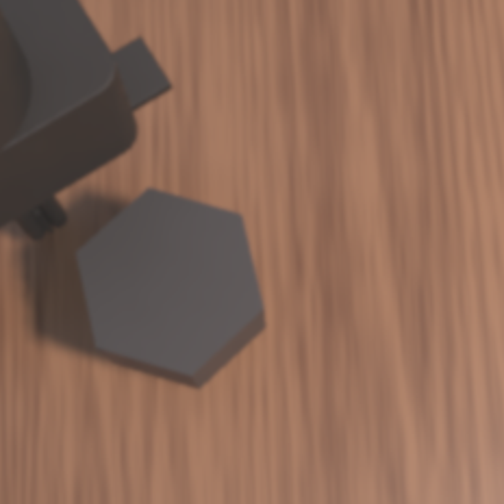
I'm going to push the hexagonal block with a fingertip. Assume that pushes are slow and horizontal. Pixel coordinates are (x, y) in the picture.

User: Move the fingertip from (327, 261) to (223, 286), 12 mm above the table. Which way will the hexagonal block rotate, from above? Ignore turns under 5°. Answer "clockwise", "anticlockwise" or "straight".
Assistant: straight
